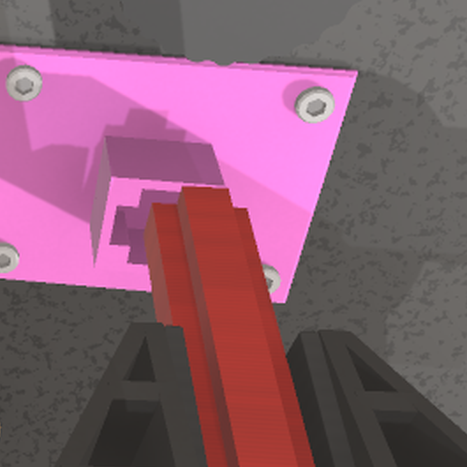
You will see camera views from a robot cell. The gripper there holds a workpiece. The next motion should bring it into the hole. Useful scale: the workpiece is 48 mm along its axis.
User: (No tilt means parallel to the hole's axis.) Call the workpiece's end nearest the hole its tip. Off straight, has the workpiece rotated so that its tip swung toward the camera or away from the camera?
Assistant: Toward the camera
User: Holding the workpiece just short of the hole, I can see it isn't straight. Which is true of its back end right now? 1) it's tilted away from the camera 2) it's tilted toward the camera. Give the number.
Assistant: 1
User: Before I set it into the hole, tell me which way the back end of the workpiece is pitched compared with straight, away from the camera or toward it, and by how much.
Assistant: Away from the camera by 11°
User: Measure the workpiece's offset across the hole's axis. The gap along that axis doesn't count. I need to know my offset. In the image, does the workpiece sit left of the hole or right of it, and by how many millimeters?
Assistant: Right of it, 5.3 mm
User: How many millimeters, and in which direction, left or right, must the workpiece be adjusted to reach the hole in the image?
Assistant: 5.3 mm, left
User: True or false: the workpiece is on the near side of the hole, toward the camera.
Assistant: True
